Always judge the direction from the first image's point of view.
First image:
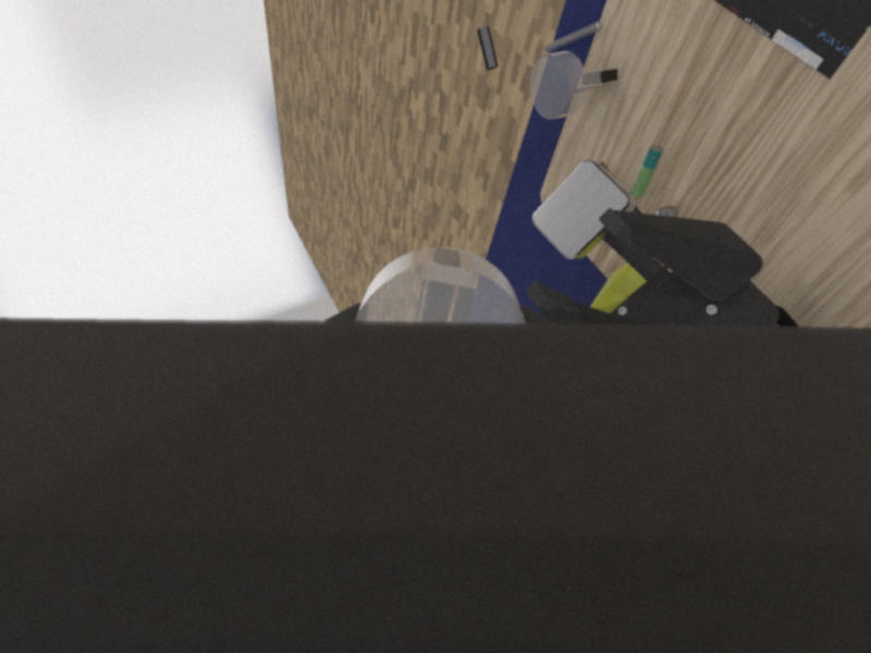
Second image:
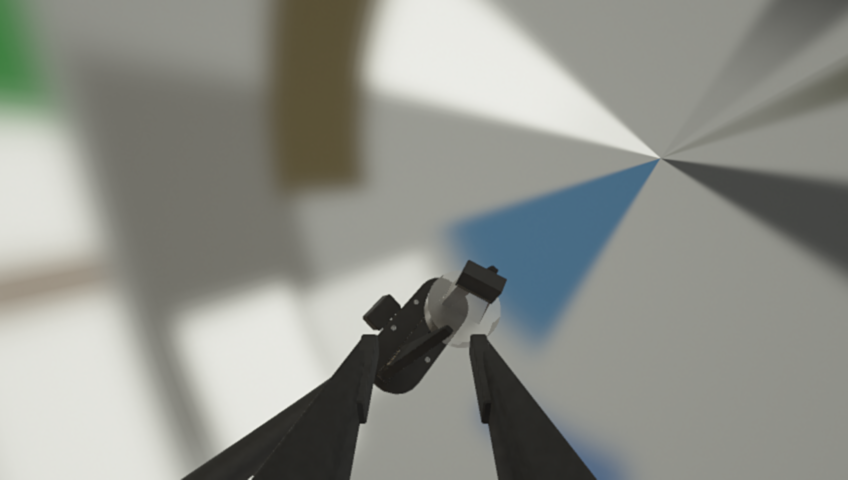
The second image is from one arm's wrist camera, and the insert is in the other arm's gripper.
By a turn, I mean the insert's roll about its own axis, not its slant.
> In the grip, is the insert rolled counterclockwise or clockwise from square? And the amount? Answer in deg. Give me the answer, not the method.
Clockwise, 11 degrees
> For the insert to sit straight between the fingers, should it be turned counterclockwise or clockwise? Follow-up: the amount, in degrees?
Counterclockwise, 11 degrees
